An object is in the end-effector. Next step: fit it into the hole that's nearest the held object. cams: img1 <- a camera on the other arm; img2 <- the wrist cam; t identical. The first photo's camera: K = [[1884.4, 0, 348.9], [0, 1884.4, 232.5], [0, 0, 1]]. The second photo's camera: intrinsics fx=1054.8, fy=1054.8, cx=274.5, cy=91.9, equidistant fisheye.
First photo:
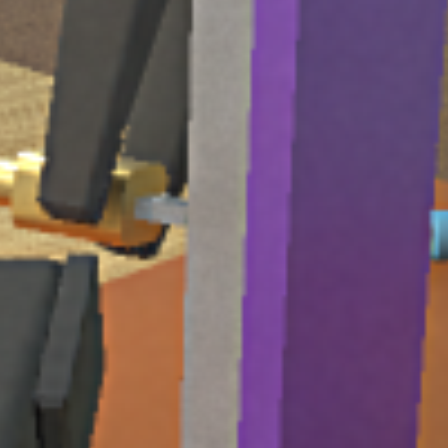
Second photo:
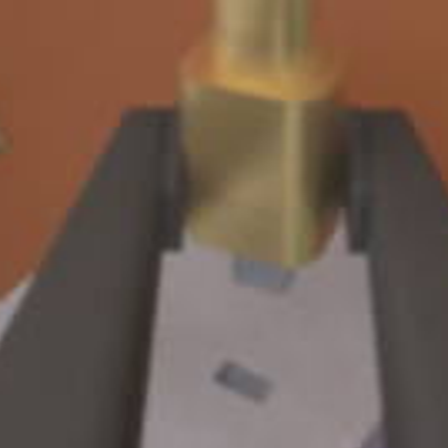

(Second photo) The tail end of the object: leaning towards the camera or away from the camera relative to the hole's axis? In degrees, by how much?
1.0 degrees away
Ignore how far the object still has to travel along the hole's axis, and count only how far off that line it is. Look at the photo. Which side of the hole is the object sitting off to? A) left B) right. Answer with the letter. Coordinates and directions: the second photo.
B
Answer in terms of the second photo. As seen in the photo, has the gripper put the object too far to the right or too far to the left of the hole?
It has put it too far to the right.
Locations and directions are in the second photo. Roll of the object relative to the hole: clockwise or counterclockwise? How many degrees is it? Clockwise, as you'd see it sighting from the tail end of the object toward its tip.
8.9 degrees counterclockwise
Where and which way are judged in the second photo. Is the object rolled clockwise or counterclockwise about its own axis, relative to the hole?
Counterclockwise
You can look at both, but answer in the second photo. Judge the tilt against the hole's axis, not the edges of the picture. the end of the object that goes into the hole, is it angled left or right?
right
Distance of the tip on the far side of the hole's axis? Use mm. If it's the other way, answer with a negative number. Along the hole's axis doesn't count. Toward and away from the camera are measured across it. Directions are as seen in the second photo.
-1.1
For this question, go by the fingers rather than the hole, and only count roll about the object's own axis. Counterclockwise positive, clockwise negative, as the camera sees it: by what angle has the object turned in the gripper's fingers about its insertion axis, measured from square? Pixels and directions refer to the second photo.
-22.1°
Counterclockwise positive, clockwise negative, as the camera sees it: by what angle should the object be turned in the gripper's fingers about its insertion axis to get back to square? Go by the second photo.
22.1°
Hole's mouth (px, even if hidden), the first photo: (291, 237)
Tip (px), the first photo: (193, 214)
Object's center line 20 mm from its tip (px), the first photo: (77, 194)
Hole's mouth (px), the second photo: (244, 380)
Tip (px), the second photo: (264, 281)
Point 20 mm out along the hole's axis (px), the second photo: (249, 255)
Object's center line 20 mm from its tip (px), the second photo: (265, 125)
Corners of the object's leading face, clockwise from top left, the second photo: (243, 264), (296, 279), (285, 297), (232, 282)
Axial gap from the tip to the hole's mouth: 17.4 mm
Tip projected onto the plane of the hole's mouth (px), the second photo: (258, 387)
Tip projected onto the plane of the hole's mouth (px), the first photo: (296, 233)
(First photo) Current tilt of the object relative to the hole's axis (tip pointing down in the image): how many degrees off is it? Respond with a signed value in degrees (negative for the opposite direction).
-0.7
